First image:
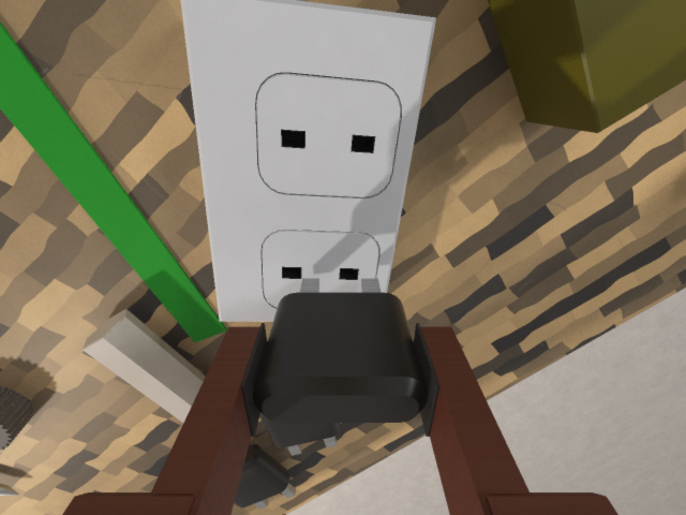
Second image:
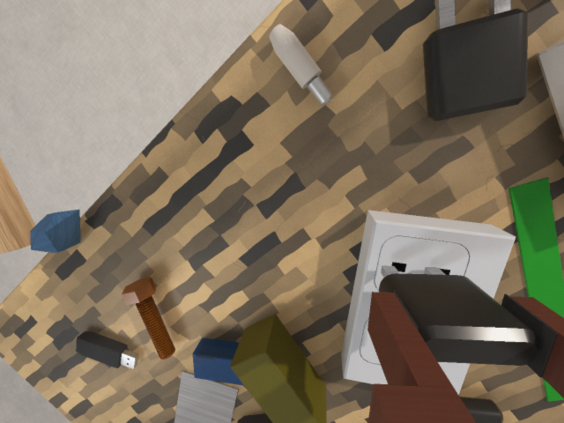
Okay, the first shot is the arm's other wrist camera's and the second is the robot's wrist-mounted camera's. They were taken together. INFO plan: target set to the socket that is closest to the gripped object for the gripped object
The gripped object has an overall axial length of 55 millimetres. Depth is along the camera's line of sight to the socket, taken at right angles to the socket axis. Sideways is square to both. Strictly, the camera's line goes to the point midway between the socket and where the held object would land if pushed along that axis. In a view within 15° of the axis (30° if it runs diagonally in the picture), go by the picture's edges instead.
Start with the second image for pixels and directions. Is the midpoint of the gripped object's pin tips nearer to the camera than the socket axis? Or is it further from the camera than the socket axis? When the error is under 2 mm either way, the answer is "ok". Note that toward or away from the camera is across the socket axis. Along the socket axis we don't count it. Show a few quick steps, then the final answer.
The second image: tip at (408, 269), socket at (420, 270)
The first image: tip at (340, 282), socket at (320, 273)
Let g be the gap along the axis, d the offset away from the second image's camera, and s the offset to the right in the second image
s ≈ -4.5 mm
In the second image it looks -3.0 mm out along the axis: 0.54 g + 0.84 d + 0.02 s = -3.0
In the first image it looks 3.9 mm out along the axis: 0.51 g - 0.7 d + 0.5 s = 3.9
Solving: g = 3.9 mm, d = -6.0 mm
Answer: nearer

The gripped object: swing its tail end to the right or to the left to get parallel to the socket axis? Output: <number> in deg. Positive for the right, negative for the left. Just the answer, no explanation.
-4

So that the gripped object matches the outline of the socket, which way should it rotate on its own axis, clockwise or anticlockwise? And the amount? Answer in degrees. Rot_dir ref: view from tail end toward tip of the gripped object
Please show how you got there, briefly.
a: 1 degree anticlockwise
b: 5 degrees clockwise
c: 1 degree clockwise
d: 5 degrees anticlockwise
Across its tip, its midline runs from (380, 268) to (436, 270)
Matched to the socket, that would run from (381, 266) to (436, 272)
So it's rolled about 5° anticlockwise
Answer: b

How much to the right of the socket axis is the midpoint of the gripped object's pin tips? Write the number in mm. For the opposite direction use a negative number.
-4.5

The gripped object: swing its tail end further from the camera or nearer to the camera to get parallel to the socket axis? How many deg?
4 degrees nearer
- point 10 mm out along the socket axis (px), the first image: (321, 287)
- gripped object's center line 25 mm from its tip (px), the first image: (340, 325)
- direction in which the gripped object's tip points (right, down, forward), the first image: [0.00, -0.47, 0.88]
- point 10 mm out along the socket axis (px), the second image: (427, 279)
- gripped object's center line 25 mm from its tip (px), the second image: (432, 297)
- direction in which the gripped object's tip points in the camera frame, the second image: [0.05, -0.28, 0.96]
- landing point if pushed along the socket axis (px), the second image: (406, 266)
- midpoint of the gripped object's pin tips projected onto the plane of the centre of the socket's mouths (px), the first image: (339, 276)
